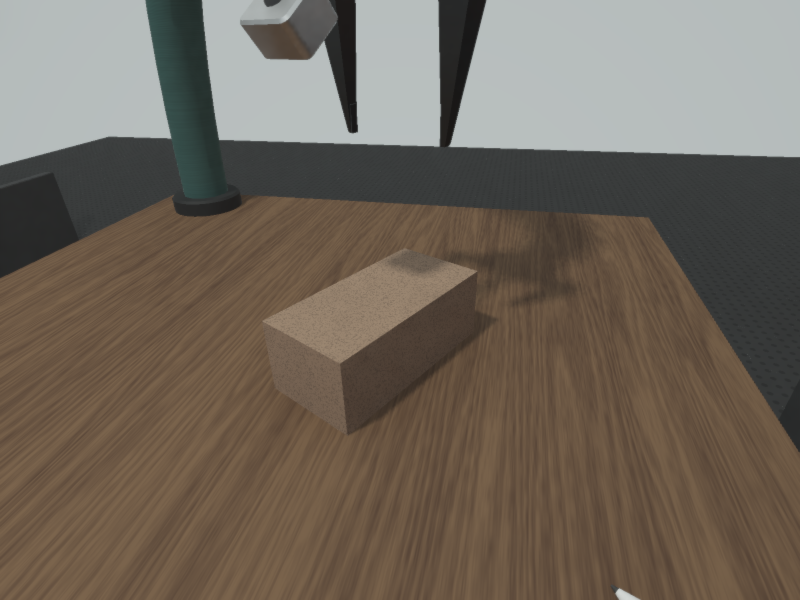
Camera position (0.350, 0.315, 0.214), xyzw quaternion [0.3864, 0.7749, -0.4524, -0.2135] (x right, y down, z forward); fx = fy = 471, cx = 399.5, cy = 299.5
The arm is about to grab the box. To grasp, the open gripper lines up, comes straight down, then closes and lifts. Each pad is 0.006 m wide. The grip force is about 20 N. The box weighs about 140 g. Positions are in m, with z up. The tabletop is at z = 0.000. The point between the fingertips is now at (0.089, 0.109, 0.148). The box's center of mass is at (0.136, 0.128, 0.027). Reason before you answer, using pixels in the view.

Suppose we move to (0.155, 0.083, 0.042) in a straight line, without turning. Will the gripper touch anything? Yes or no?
Path of the gripper's tip: (395, 139) to (315, 302)
Height above the table: 0.148 m to 0.042 m
After 0.113 m, a finger hits the box at (366, 299).
Answer: Yes
